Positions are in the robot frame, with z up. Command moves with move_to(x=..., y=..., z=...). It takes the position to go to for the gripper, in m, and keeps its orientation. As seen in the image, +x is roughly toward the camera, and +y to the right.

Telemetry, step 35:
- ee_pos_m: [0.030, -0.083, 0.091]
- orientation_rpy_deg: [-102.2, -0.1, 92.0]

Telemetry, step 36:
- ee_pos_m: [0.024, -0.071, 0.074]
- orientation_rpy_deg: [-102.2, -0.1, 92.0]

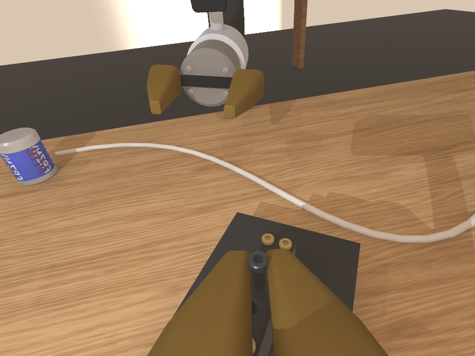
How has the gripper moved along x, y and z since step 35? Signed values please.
[-0.006, 0.012, -0.017]
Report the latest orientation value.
[-102.2, -0.1, 92.0]
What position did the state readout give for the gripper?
[0.024, -0.071, 0.074]
